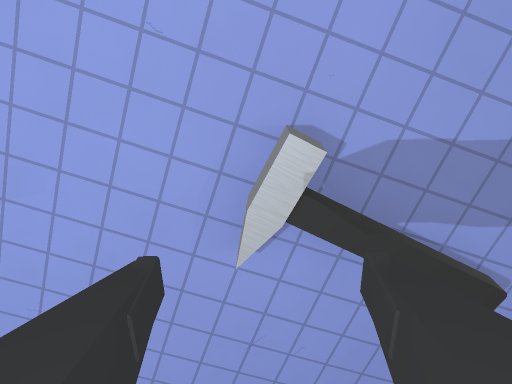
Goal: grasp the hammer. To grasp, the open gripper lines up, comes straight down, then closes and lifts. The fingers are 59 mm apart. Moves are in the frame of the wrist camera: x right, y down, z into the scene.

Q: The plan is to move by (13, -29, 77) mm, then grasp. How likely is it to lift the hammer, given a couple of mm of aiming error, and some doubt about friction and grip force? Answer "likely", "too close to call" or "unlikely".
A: too close to call

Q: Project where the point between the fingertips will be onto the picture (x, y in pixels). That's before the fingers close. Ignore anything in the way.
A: (284, 182)
